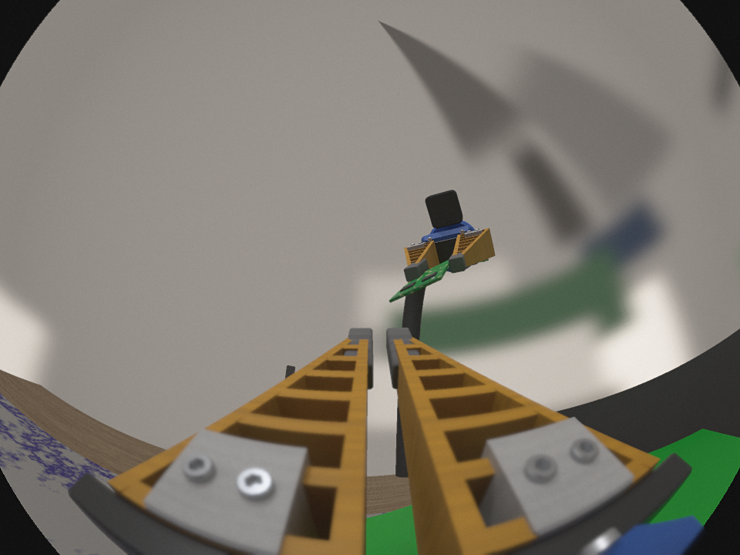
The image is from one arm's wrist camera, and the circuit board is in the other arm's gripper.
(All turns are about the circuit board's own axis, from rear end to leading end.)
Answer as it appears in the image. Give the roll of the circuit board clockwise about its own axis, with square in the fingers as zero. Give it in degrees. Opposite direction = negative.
-14

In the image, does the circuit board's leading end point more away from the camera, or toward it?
Toward
